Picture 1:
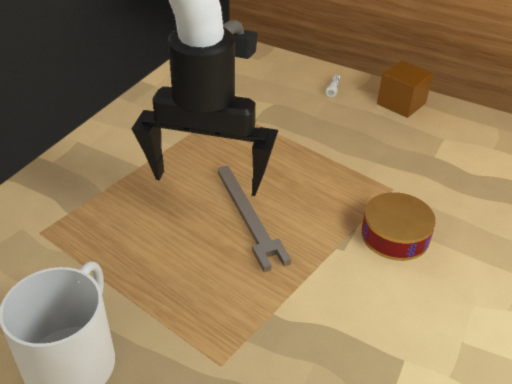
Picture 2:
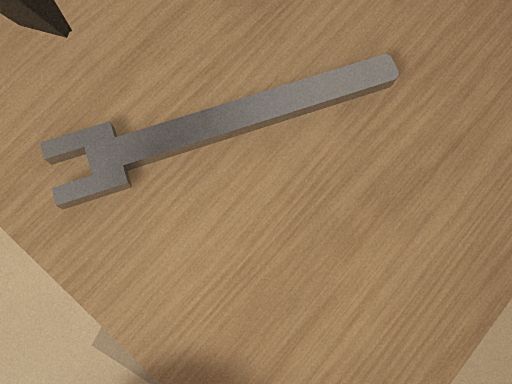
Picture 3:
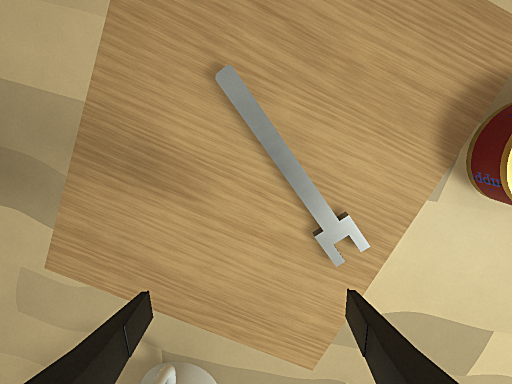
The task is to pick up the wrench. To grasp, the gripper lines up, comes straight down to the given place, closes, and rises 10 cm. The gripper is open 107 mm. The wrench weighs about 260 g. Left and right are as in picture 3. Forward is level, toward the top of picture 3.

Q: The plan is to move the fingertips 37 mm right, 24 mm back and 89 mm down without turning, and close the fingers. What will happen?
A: It's held firmly, and lifts cleanly.

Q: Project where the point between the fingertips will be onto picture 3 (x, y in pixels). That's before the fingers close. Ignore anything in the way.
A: (293, 258)

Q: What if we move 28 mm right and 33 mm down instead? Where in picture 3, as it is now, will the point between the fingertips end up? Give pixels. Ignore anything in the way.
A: (292, 270)

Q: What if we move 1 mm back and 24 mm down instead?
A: (249, 278)
